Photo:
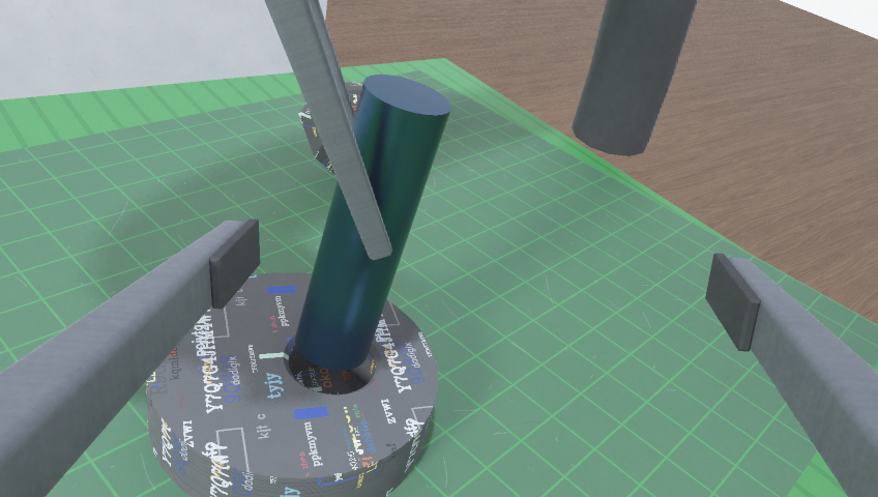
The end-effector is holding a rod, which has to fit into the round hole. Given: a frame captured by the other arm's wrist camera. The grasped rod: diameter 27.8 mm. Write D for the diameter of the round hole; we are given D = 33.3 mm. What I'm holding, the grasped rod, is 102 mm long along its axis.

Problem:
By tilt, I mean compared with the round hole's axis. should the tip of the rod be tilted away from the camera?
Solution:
yes
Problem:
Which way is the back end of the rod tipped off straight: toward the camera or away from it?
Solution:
The back end is tipped away from the camera.
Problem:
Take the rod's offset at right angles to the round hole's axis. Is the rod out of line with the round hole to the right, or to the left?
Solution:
left
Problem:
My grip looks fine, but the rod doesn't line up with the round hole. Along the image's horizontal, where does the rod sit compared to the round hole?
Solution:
To the left of it.
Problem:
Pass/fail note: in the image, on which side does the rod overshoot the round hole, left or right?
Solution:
Left
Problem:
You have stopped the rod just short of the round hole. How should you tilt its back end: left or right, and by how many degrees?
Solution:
Left, 6°
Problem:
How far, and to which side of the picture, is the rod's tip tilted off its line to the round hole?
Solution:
6° to the left
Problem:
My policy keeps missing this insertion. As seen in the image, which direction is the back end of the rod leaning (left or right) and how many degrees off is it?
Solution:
Right, 6 degrees
